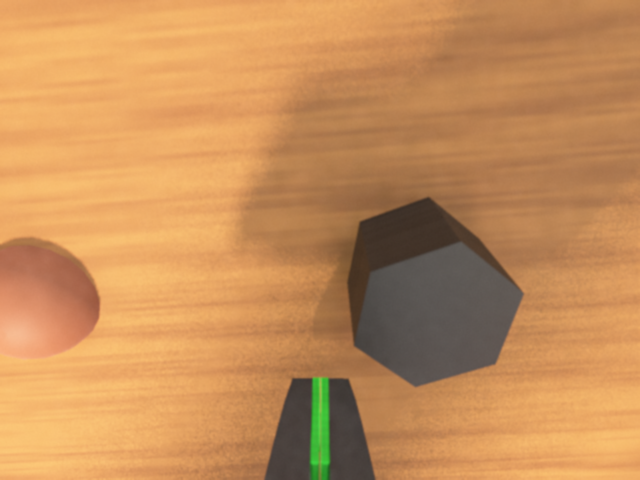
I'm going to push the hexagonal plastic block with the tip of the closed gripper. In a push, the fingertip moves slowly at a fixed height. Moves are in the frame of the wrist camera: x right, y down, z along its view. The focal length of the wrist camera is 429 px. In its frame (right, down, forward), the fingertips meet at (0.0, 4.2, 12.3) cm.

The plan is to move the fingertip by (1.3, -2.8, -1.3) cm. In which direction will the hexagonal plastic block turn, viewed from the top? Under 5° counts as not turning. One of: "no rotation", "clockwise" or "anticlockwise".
clockwise

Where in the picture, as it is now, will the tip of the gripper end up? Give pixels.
(370, 294)

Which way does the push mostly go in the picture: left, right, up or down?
up

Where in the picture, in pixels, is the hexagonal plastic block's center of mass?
(422, 287)
